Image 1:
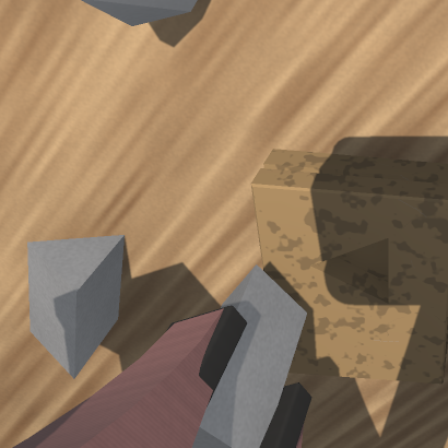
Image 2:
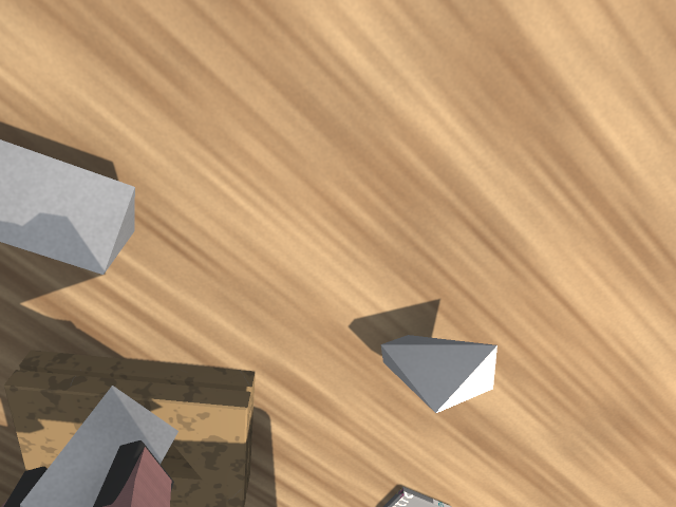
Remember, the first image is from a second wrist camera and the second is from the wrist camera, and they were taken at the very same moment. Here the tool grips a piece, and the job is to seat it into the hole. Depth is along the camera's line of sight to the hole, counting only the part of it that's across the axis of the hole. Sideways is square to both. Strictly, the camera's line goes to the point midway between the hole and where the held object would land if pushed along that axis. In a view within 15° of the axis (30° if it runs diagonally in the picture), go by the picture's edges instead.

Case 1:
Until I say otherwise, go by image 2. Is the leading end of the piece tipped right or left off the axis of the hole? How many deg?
right, 9°
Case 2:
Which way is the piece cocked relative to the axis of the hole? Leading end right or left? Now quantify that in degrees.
right, 9°
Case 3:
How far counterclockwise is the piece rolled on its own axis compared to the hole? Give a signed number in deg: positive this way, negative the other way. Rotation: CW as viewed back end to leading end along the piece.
27
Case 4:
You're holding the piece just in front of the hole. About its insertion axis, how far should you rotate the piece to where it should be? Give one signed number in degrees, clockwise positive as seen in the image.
+27°
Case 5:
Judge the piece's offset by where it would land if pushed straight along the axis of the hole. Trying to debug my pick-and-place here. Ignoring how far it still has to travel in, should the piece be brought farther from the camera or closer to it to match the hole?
Farther
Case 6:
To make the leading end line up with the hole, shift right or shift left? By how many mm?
right, 9.3 mm
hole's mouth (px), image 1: (362, 270)
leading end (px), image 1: (262, 294)
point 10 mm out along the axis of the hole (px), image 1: (350, 308)
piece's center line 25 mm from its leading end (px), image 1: (209, 426)
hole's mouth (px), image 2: (164, 462)
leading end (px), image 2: (135, 419)
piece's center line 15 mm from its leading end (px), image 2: (96, 478)
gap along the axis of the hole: 4.5 mm
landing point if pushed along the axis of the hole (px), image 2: (142, 403)
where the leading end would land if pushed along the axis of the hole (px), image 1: (270, 277)
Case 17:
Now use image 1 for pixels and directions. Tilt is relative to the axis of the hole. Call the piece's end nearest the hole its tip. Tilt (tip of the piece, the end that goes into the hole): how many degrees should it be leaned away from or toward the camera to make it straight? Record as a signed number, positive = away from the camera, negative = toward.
9°
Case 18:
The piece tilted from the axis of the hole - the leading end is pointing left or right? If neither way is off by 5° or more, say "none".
none
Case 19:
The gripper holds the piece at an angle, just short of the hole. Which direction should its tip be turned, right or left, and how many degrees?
Right, 3 degrees
